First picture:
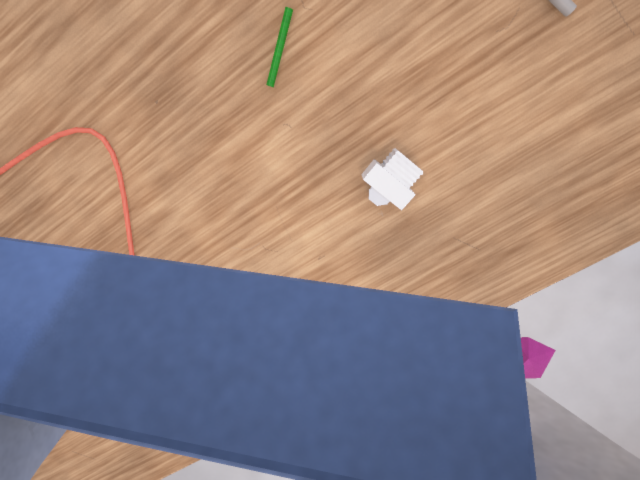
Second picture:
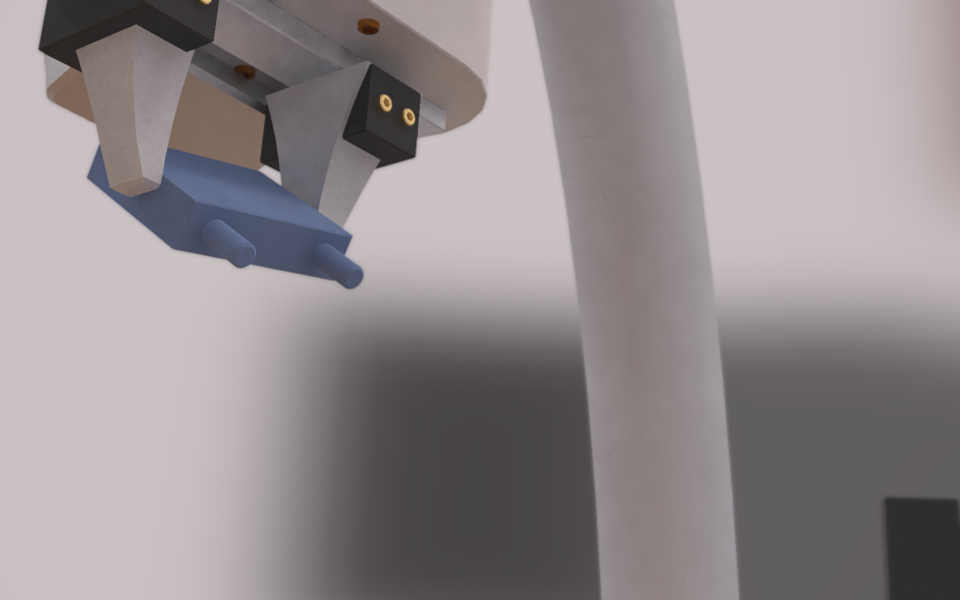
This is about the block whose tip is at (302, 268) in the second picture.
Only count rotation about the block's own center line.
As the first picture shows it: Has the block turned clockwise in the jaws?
yes
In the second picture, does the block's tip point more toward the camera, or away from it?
toward
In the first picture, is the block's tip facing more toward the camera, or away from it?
away
